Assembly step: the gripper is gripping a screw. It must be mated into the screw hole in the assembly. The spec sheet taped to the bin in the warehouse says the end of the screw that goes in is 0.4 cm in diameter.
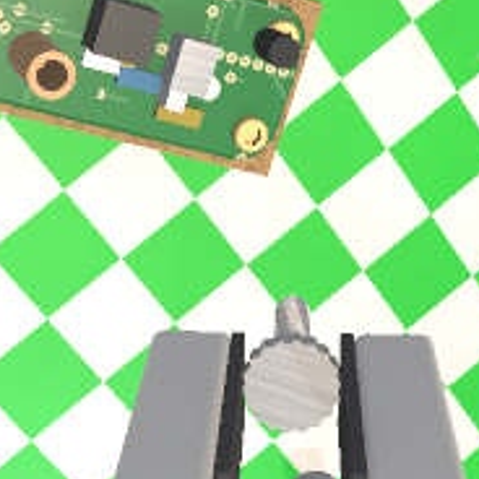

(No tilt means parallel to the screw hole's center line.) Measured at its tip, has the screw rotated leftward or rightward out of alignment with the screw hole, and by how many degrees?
Rightward, 21°

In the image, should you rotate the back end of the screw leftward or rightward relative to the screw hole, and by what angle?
Rightward, 21°

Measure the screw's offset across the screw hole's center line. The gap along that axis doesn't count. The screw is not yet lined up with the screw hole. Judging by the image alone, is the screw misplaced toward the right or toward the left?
Toward the right

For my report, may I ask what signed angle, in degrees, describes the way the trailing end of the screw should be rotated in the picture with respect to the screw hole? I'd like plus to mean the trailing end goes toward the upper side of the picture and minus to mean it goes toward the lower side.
-5°

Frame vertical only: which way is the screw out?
Toward the bottom
